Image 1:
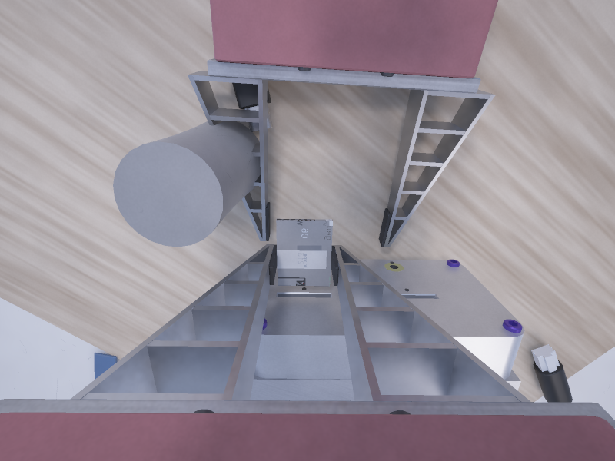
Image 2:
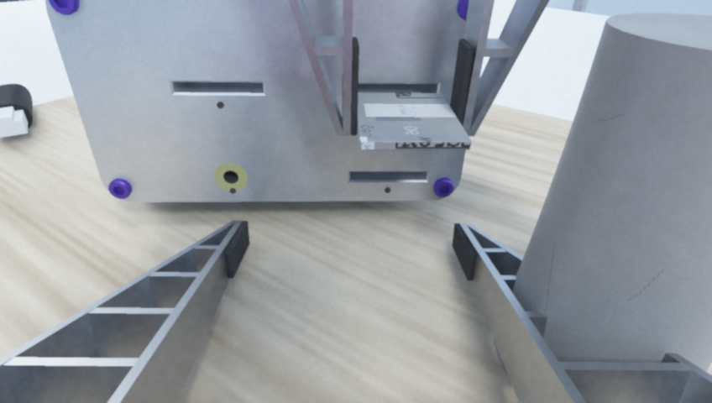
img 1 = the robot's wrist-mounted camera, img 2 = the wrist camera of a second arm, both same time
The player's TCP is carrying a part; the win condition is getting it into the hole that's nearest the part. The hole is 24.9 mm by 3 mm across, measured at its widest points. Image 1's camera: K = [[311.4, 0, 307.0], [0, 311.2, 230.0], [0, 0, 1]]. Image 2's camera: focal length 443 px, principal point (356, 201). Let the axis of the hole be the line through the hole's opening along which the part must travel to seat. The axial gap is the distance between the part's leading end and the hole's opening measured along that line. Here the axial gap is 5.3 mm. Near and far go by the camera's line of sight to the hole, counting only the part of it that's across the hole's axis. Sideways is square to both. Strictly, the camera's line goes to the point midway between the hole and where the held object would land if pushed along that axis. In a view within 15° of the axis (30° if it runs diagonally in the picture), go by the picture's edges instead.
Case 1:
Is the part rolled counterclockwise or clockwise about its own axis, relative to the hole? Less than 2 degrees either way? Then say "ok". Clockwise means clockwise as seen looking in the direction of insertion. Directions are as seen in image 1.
ok
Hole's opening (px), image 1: (304, 294)
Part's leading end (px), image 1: (303, 284)
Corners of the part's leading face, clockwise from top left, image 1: (278, 283), (329, 284), (329, 286), (277, 285)
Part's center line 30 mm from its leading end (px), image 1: (304, 224)
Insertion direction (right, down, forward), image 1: [-0.01, 0.93, 0.37]
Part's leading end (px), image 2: (397, 96)
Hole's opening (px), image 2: (394, 89)
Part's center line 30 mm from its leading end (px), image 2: (414, 141)
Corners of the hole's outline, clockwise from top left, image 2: (351, 83), (438, 84), (437, 94), (350, 94)
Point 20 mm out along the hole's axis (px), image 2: (404, 114)
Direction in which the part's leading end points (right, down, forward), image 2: [-0.05, -0.53, 0.84]
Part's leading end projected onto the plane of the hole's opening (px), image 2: (395, 90)
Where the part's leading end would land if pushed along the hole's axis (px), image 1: (303, 294)
